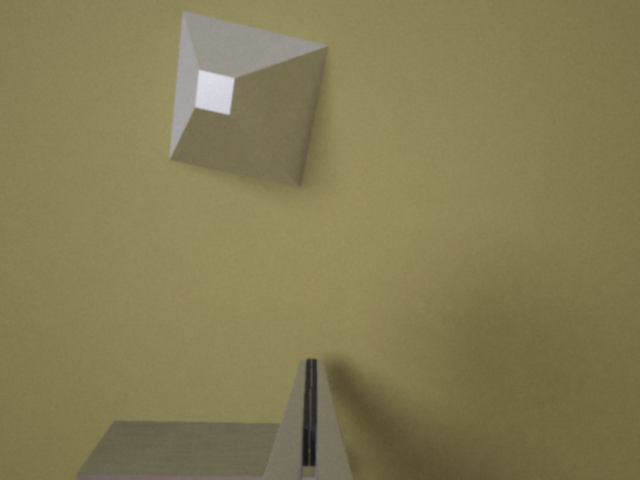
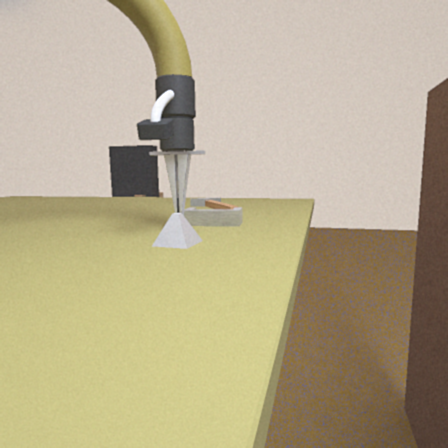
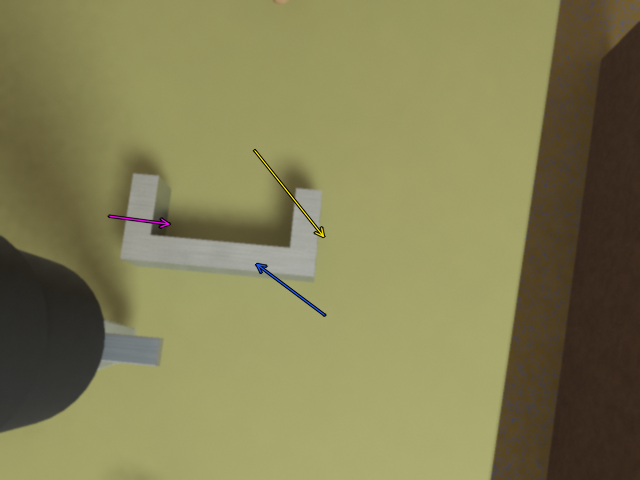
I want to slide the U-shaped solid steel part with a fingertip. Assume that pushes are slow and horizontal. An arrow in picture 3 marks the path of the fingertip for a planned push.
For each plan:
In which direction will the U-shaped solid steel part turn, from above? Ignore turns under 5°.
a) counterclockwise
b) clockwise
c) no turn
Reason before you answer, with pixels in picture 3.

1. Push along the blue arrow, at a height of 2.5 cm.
Center of mass: [224, 242]
Path: [324, 315] to [257, 264]
The line of the push goes through the center of mass.
The fingertip meets that side 59° from head-on, so it slides along it, and the force ends up right of the center of mass.
That turns it counterclockwise.
Answer: a
